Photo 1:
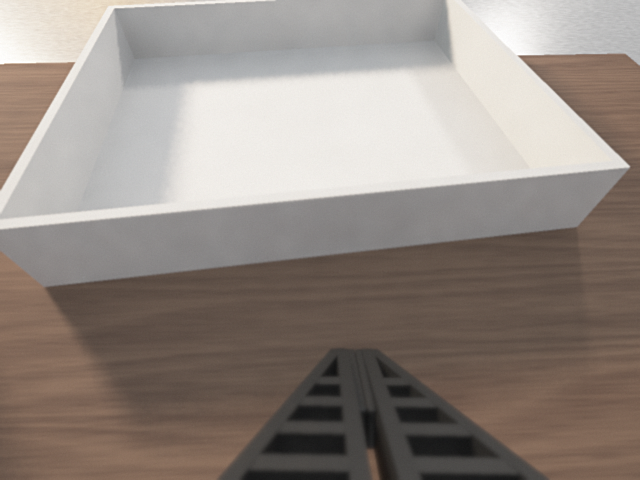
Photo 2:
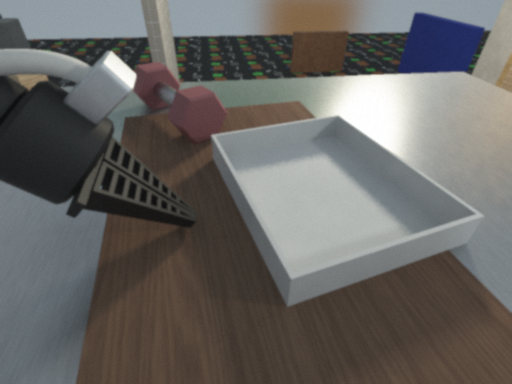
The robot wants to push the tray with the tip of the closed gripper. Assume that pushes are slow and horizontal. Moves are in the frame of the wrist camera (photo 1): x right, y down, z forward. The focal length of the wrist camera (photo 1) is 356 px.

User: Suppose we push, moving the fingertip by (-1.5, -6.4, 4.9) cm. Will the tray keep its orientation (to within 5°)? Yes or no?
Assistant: Yes
